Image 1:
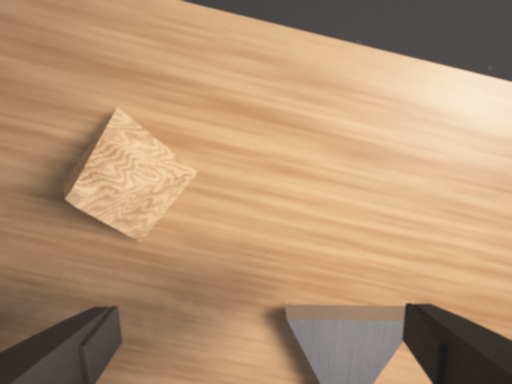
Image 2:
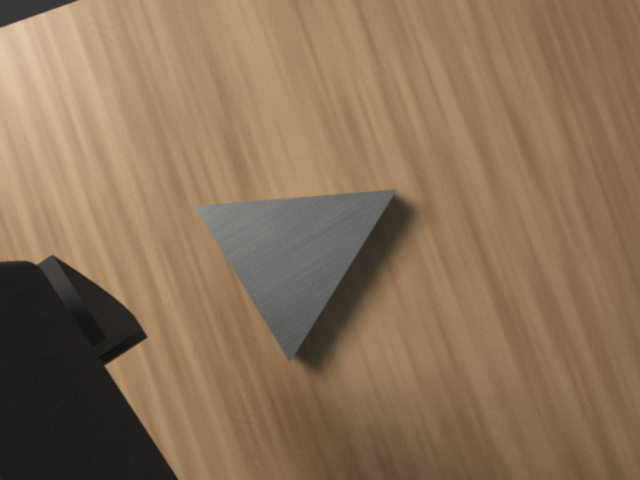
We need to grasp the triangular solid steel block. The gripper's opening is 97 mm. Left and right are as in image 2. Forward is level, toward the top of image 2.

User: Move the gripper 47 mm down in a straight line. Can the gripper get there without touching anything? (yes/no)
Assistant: yes
